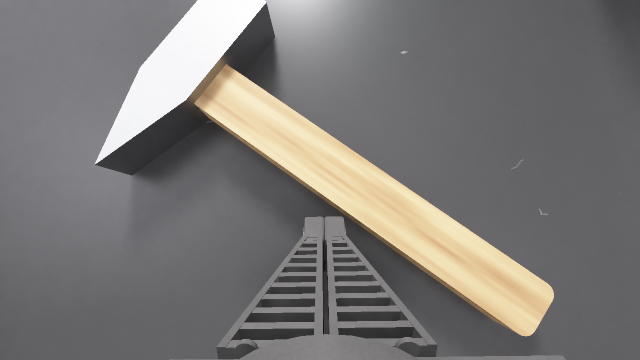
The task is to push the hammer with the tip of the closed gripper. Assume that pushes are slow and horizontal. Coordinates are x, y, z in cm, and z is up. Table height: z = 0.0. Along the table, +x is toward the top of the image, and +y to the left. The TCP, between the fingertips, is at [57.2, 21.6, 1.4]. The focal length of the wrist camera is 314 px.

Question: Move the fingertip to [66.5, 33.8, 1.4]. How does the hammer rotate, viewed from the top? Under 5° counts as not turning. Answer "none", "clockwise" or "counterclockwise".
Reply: clockwise

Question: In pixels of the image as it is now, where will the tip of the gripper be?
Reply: [101, 61]

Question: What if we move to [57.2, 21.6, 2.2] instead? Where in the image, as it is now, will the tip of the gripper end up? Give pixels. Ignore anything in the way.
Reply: [324, 231]
